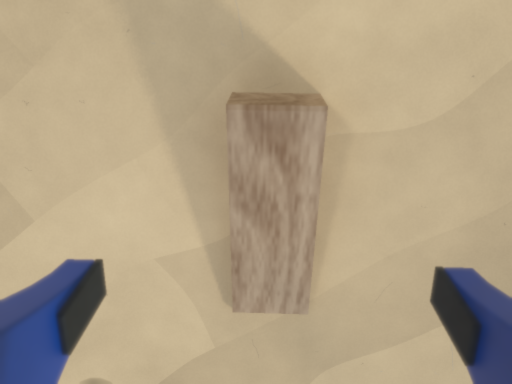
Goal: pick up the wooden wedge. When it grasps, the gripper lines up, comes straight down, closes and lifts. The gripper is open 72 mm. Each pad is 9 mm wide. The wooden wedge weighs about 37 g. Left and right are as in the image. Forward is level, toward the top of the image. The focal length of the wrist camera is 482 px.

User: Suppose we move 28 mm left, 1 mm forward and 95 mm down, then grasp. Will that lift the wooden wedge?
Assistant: No.
